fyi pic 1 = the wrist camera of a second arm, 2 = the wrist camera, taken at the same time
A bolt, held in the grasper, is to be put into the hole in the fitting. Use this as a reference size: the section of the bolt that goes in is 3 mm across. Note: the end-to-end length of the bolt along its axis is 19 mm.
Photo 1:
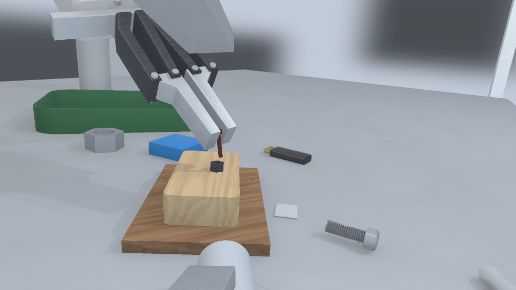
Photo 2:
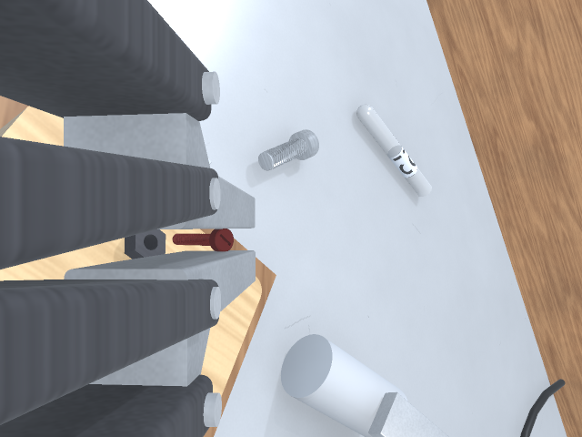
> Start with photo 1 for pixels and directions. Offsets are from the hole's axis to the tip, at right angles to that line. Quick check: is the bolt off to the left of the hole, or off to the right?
It's off to the right.
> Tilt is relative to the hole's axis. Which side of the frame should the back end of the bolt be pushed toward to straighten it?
Right
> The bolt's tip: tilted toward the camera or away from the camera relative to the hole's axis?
away
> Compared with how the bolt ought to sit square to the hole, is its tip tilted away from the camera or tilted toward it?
Away from the camera
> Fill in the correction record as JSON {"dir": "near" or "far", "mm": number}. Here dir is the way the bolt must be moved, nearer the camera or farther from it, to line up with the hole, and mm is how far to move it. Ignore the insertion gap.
{"dir": "far", "mm": 3}
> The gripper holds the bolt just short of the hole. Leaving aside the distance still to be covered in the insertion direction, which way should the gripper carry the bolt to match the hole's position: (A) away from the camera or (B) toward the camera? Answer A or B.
A
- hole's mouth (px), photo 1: x=217, y=162
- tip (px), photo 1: x=220, y=156
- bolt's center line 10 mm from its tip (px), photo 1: x=219, y=143
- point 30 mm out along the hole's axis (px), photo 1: x=218, y=120
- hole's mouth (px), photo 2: x=150, y=242
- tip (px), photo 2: x=176, y=239
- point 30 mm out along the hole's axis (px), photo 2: x=224, y=222
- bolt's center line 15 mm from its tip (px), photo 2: x=213, y=239
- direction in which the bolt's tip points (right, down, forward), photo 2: [-0.73, 0.02, 0.68]
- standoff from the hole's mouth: 6 mm
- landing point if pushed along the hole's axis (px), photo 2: x=164, y=242
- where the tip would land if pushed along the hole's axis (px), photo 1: x=220, y=164
